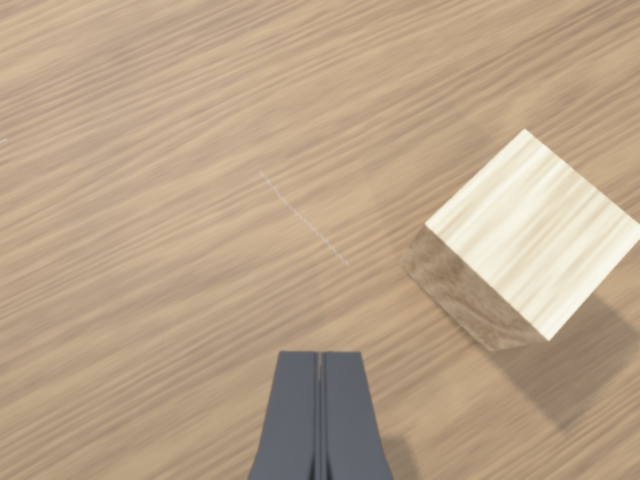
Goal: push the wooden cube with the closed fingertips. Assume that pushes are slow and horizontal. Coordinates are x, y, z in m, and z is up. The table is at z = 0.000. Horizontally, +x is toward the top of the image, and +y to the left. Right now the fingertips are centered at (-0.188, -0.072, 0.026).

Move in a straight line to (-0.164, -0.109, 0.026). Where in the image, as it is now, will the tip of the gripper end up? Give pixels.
(477, 269)

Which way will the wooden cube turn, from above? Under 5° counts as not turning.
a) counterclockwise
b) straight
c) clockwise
b
